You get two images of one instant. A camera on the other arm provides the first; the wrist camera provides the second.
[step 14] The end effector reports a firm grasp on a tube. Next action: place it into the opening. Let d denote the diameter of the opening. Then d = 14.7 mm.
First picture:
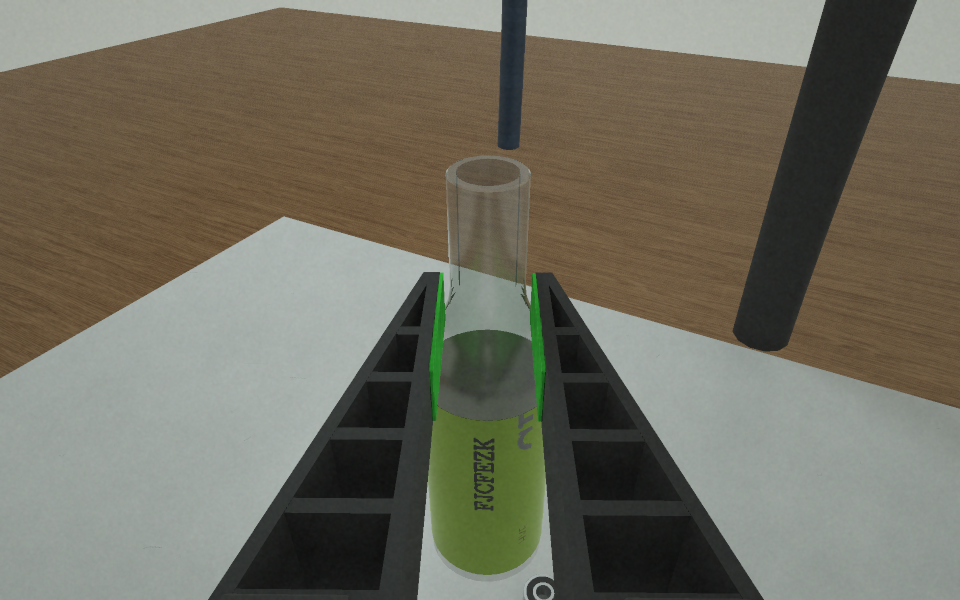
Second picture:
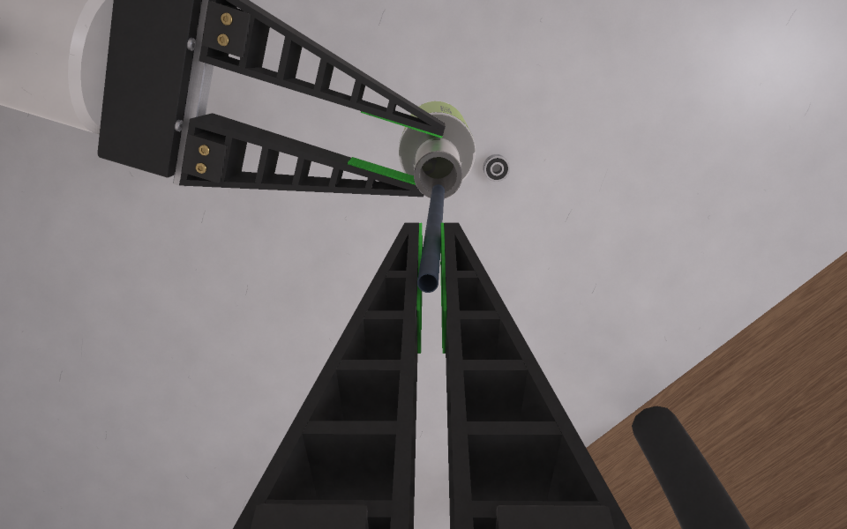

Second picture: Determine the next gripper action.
Tilt the tube's back end 2° to the right, pivoting on its tip. Move the tube 5 mm toward the top of the picture. Then push it straight in.
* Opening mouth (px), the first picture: (488, 171)
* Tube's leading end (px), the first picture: (508, 145)
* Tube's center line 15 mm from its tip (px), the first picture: (511, 77)
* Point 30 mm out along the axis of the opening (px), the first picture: (488, 31)
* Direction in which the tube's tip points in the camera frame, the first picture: [-0.01, 0.79, 0.61]
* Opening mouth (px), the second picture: (438, 175)
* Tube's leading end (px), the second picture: (438, 190)
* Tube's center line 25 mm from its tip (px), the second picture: (436, 207)
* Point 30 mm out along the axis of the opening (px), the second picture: (439, 193)
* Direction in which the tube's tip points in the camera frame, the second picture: [0.05, -0.35, 0.93]
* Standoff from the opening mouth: 6 mm
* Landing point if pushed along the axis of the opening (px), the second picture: (438, 187)
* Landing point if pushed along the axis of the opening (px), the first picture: (507, 169)

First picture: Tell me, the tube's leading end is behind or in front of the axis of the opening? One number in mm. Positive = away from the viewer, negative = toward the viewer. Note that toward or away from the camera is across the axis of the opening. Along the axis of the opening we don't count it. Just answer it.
+1

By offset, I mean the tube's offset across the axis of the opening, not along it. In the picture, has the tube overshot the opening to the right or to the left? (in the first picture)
It has overshot to the right.

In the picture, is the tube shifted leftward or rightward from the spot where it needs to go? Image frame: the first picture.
It's shifted rightward.
